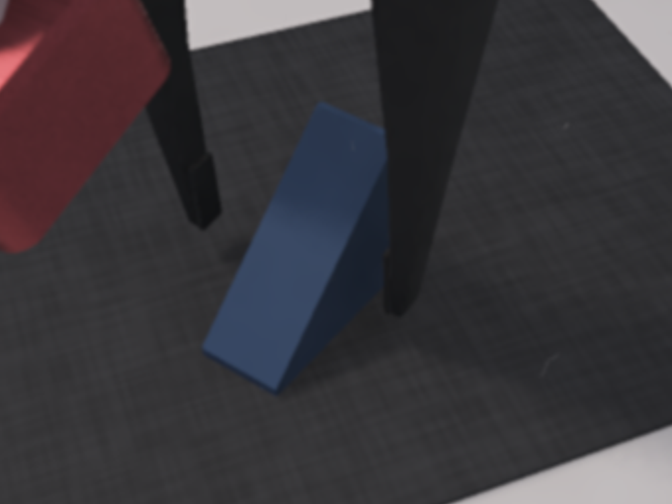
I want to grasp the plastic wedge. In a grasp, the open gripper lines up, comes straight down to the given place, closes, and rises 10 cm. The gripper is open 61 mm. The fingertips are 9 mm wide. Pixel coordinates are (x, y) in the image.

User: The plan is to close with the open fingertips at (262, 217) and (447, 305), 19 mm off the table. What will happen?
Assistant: It's held firmly, and lifts cleanly.
